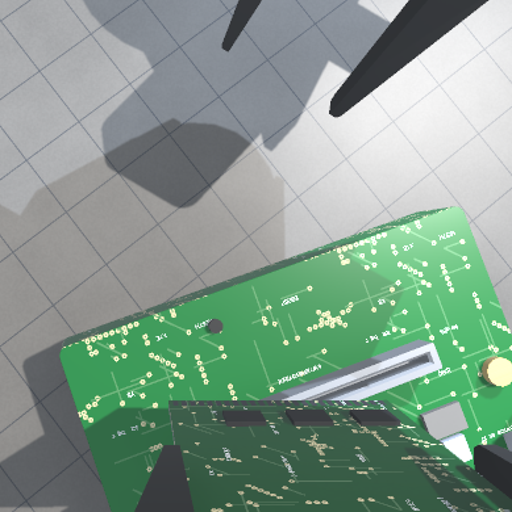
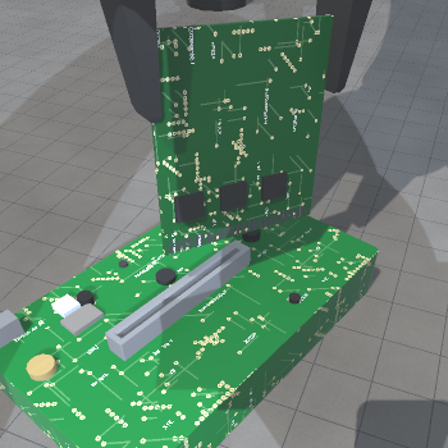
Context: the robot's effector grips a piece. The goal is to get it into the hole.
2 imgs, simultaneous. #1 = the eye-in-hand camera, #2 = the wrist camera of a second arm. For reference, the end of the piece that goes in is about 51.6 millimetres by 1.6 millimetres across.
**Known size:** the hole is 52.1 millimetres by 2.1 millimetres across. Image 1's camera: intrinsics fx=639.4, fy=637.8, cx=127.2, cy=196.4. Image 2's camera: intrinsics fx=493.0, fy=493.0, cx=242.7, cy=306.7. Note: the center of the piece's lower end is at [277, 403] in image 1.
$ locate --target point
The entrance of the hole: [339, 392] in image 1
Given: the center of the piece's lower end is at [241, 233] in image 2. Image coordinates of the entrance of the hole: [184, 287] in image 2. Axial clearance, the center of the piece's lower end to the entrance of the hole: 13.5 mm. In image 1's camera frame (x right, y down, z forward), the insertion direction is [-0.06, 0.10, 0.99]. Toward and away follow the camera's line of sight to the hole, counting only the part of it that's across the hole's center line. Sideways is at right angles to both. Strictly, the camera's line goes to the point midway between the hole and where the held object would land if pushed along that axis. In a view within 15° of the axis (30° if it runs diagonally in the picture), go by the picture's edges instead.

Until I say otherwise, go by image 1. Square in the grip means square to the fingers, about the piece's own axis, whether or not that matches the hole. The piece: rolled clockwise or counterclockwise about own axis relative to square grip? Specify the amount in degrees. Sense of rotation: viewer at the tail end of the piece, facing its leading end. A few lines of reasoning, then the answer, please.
Across its leading end, its midline runs from [170, 403] to [384, 403]
Square in the fingers, that would run from [170, 403] to [384, 403]
So it's rolled about 0°
=> 0 degrees
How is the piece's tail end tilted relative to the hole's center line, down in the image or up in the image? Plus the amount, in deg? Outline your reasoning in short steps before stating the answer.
Leading end at [277, 403]
30 mm back along its center line: [312, 454]
If it were straight, that would be at [324, 438]
The difference has a component of 19.5 px down in the image
At about 5.33 px/mm, that's 19.5 / 5.33 = 3.7 mm
Its tail end leans asin(3.7 / 30) = 7° that way, so its leading end points up in the image
=> Down, 7 degrees
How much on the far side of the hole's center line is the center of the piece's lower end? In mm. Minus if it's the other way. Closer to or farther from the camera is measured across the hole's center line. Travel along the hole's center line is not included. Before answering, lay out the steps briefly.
Image 1: leading end at [277, 403], hole at [339, 392]
Image 2: leading end at [241, 233], hole at [184, 287]
Let g be the gap along the axis, d the offset away from image 1's camera, and s the offset downward in image 1
s ≈ 10.3 mm
In image 1 it looks -11.4 mm out along the axis: 0.41 g + 0.91 d - 0.06 s = -11.4
In image 2 it looks 14.7 mm out along the axis: 0.73 g + 0.12 d + 0.67 s = 14.7
Solving: g = 13.6 mm, d = -18.0 mm
=> -18.0
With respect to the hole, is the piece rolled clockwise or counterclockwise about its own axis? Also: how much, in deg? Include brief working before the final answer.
Across its leading end, its midline runs from [170, 403] to [384, 403]
Matched to the hole, that would run from [176, 437] to [378, 369]
So it's rolled about 19° clockwise
=> Clockwise, 19 degrees
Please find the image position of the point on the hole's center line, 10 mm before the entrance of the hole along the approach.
[355, 401]
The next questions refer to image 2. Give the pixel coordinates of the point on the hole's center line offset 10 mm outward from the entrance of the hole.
[181, 262]
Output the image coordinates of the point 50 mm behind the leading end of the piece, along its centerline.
[245, 54]
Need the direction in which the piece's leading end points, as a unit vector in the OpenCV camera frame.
[-0.02, 0.78, 0.62]
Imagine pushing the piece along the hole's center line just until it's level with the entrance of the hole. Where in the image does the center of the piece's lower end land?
[241, 266]
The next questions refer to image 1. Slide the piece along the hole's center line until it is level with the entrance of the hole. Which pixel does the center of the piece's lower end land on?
[261, 391]
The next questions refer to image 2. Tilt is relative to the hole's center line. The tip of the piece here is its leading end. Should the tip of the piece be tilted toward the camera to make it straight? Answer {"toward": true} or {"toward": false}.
{"toward": false}
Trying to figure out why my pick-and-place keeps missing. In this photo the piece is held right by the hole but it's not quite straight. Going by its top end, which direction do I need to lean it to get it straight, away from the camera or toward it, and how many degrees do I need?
Toward the camera, 7°
